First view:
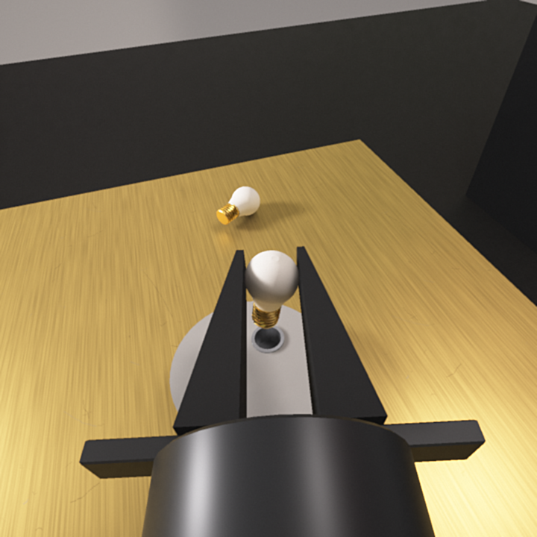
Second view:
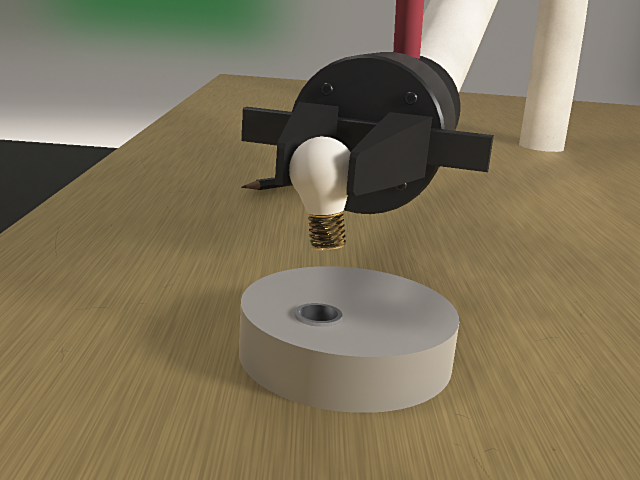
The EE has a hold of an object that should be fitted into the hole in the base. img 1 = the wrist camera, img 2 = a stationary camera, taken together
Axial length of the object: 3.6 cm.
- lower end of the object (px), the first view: (265, 318)
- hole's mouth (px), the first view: (267, 337)
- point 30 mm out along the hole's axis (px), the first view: (264, 297)
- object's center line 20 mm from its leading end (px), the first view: (270, 287)
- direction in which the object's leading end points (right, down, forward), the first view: [-0.11, 0.71, 0.70]
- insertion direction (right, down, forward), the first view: [0.04, 0.70, 0.71]
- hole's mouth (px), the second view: (318, 312)
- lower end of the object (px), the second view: (328, 245)
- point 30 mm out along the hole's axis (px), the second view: (325, 227)
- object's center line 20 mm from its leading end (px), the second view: (323, 186)
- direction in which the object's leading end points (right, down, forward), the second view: [0.08, 0.96, 0.28]
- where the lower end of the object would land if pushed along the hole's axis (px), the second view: (323, 307)
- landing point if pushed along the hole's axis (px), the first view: (267, 346)
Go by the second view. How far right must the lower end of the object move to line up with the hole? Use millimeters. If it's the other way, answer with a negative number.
-1
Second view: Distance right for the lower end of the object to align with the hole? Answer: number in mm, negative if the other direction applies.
-1
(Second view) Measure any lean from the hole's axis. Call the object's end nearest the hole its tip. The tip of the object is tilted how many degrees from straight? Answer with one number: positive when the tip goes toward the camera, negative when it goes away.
+2°
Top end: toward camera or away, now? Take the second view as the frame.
away
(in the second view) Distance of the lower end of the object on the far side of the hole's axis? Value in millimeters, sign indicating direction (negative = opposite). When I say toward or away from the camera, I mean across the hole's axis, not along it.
+5
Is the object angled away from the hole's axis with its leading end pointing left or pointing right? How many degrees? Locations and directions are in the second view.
right, 9°
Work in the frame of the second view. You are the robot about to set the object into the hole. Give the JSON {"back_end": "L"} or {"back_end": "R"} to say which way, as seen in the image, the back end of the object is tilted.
{"back_end": "L"}
